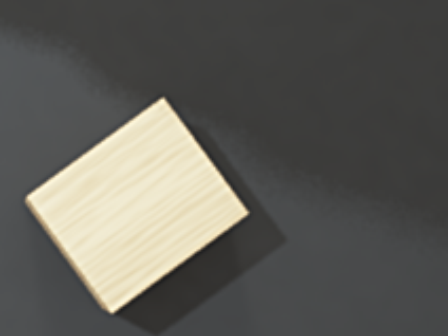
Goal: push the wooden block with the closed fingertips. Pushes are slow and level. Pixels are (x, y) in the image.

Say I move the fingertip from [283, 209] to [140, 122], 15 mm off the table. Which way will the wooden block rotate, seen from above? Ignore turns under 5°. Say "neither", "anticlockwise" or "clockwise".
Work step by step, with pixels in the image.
In the image, it goes mostly left.
The center of mass is at [131, 207].
The push's line passes above the center of mass.
Pushing left, above the center of mass, turns it counterclockwise.
Answer: anticlockwise
